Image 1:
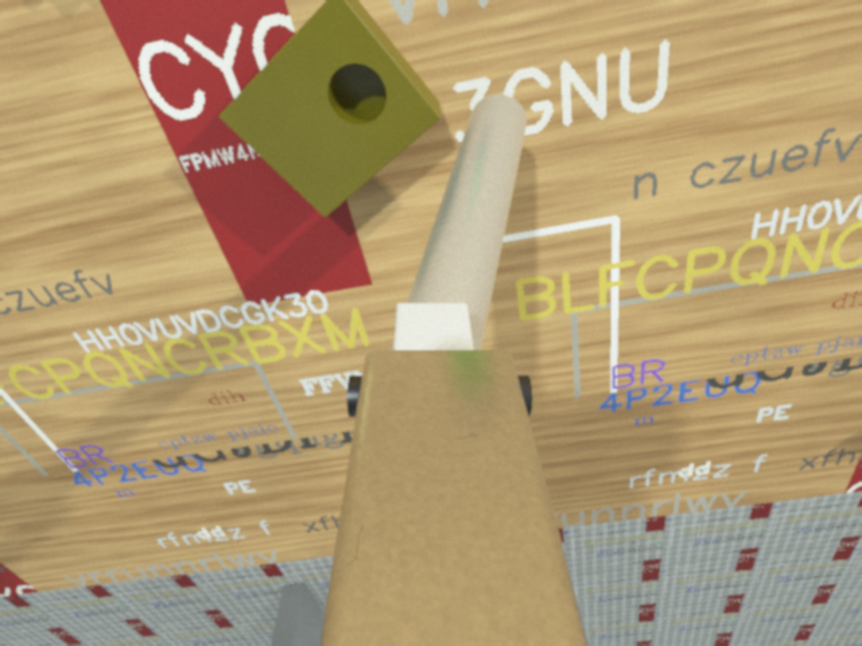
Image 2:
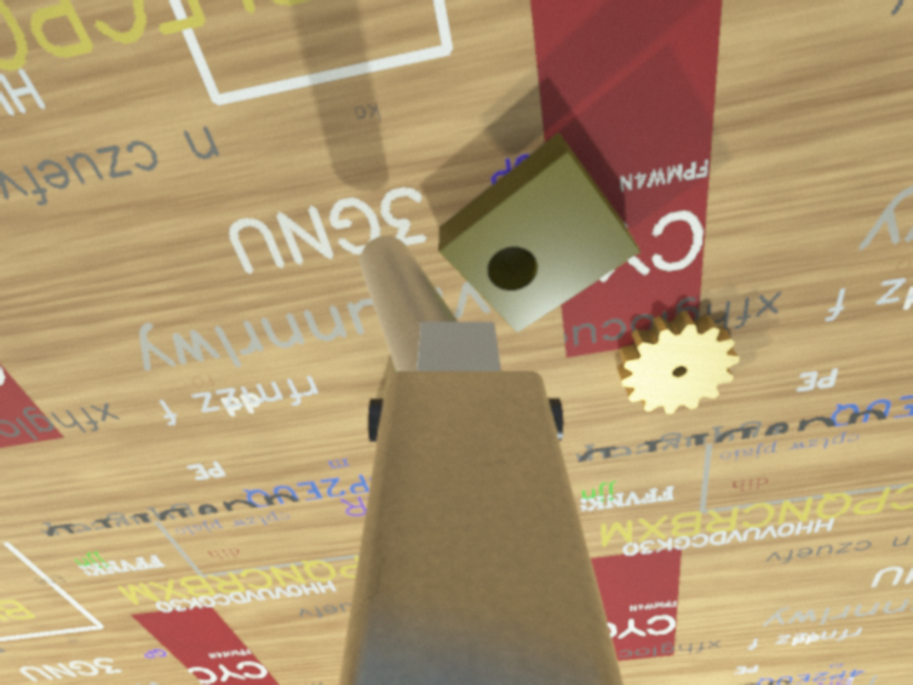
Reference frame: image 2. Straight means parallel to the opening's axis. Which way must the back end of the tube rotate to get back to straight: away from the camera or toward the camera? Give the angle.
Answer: Away from the camera, 13°
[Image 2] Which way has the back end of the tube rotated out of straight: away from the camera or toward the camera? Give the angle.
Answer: Toward the camera, 13°
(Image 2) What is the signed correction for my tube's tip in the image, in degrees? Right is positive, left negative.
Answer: 13°
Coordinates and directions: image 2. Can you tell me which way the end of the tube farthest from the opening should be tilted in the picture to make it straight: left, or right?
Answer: Left
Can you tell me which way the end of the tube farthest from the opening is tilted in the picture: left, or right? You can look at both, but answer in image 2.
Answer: Right
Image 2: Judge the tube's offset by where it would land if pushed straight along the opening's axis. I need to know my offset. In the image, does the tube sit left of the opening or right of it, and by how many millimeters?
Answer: Left of it, 42.5 mm
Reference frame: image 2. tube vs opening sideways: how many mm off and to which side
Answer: 42.5 mm, left
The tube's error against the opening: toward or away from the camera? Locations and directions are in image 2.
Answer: Toward
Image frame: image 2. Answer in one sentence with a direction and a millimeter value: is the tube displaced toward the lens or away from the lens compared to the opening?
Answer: It is displaced 6.8 mm toward the lens.
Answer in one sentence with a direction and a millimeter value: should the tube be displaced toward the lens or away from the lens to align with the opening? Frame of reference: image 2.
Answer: It should be displaced 6.8 mm away from the lens.
